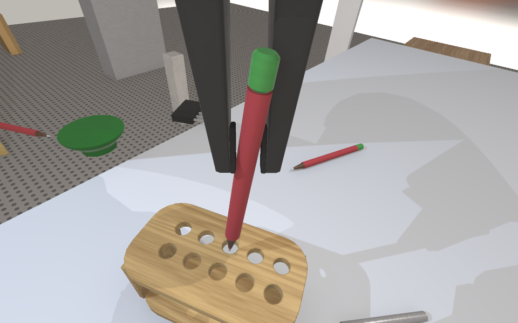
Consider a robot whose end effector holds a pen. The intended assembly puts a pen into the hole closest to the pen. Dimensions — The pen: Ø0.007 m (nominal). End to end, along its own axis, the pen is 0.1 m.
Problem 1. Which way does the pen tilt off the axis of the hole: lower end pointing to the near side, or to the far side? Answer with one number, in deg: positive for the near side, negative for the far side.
-1
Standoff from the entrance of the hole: 1.0 mm
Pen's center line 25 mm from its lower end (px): (234, 223)
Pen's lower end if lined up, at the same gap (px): (230, 244)
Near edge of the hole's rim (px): (230, 253)
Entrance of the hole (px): (230, 245)
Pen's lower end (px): (229, 250)
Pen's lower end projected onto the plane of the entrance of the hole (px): (229, 251)

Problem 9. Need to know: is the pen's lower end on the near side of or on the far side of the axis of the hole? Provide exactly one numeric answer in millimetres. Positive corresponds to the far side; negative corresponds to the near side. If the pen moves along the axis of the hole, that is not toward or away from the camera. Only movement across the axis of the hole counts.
-3.2

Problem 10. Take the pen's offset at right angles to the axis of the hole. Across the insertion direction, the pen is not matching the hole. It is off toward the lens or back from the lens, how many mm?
Toward the lens, 3.2 mm.
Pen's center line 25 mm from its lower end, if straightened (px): (228, 222)

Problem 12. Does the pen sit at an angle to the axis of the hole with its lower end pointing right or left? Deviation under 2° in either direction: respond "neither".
Left

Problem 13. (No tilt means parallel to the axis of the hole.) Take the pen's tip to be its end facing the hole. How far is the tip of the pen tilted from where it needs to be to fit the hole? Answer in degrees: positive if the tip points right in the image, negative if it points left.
-6°
